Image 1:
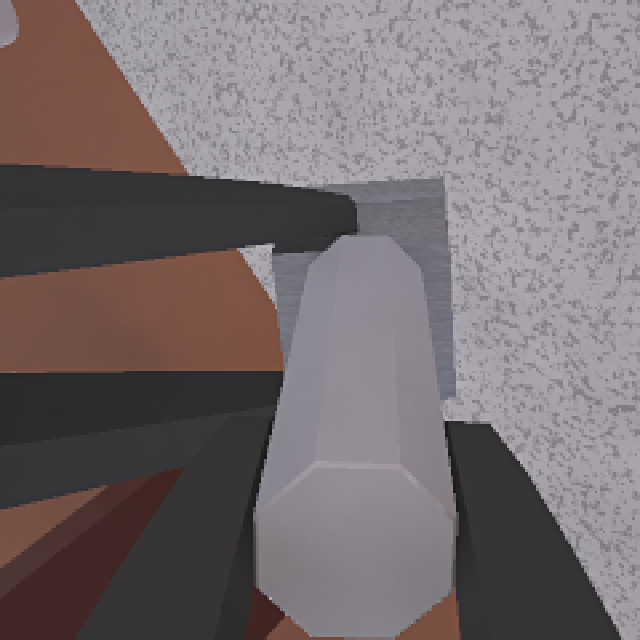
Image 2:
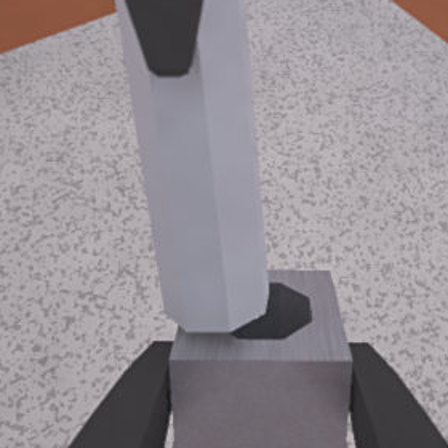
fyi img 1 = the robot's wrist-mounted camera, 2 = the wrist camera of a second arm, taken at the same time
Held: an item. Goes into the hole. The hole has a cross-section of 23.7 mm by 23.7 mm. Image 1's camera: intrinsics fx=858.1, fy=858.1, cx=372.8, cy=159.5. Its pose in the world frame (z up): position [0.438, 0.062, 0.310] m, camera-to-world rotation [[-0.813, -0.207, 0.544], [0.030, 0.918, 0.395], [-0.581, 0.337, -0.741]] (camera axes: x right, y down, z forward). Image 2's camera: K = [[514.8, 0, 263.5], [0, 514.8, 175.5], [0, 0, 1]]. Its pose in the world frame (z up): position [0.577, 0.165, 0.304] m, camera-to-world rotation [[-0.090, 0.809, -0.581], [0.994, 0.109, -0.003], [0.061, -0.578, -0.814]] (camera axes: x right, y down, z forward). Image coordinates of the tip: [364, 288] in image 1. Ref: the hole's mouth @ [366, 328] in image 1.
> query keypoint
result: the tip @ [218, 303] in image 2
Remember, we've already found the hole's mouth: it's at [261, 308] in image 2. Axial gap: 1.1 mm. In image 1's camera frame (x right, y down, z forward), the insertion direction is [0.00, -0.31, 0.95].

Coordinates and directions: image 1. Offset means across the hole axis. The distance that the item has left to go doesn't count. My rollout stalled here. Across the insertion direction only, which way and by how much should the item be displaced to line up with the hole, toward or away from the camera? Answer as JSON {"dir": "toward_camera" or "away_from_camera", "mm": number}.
{"dir": "away_from_camera", "mm": 10.1}

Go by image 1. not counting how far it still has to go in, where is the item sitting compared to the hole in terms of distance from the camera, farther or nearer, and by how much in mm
nearer, 10.1 mm

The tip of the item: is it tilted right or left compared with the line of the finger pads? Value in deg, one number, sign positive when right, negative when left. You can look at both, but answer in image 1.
0

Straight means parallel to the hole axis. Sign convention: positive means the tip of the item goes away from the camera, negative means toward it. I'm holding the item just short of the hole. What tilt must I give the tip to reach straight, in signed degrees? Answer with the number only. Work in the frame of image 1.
-5

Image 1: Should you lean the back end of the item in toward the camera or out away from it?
away
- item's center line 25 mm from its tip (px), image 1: [362, 339]
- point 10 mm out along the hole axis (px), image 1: [365, 353]
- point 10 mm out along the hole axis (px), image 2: [261, 271]
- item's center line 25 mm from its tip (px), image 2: [206, 205]
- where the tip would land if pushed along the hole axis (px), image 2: [218, 307]
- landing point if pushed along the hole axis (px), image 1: [364, 285]
